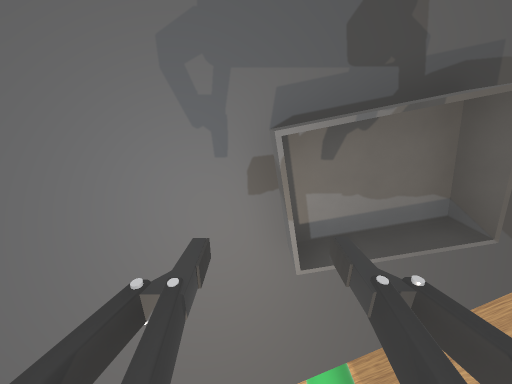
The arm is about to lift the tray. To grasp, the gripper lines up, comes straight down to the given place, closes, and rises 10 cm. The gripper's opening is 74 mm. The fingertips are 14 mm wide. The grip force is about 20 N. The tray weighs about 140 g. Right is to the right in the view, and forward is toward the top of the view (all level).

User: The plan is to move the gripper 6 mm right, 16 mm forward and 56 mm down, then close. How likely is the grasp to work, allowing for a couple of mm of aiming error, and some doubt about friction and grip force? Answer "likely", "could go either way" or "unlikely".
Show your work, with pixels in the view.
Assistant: Open fingertips: (230, 193) and (315, 192)
Their height above the table: 21 mm
Way in: clear.
The fingers overlap it by 23 mm from their tips.
Width at the pads: 6 mm
Once gripped, the pads press on it head-on.
Weight: about 140 g
Center of mass: (375, 181), 82 mm horizontally from the middle of where it's gripped
The pads can hold that.
Answer: likely

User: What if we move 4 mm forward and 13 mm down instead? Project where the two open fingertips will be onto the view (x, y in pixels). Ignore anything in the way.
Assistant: (213, 230) and (323, 229)

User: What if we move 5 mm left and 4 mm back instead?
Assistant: (203, 253) and (321, 252)
